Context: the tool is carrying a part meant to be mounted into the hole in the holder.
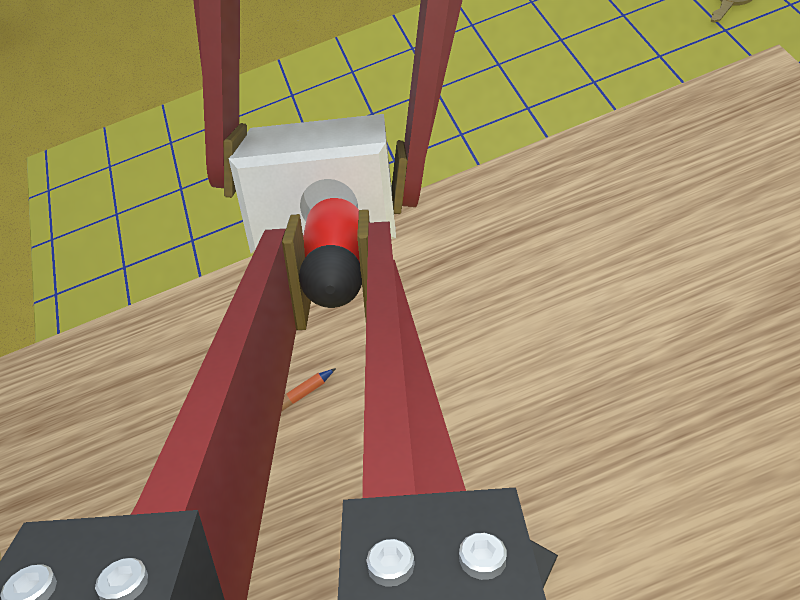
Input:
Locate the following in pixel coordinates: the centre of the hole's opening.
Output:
(329, 207)
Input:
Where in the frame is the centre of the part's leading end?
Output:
(335, 225)
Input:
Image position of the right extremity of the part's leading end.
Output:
(362, 229)
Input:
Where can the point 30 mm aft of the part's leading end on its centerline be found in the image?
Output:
(331, 271)
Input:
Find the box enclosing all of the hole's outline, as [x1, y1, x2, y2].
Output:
[300, 179, 358, 233]
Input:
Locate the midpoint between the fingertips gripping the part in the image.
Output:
(334, 254)
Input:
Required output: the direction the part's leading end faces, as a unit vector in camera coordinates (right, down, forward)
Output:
[-0.07, -0.44, 0.90]
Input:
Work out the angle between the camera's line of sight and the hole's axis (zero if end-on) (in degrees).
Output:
20.7°
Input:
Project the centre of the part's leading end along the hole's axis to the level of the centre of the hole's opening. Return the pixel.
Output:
(336, 218)
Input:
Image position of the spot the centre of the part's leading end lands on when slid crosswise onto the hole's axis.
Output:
(327, 214)
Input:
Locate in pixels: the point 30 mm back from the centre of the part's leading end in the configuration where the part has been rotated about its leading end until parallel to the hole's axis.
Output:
(328, 277)
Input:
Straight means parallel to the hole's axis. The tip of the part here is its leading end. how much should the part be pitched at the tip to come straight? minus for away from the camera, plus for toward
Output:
+2.8°
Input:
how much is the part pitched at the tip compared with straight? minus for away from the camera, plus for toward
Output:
-2.8°
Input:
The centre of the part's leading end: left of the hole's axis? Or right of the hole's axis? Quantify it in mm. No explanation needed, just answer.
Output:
right, 2.3 mm
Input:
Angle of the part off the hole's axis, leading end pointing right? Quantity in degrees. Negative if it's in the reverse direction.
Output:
-1.0
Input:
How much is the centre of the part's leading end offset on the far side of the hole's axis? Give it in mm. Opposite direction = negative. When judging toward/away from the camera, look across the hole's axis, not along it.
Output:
2.8
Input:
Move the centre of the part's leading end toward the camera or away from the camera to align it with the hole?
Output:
toward
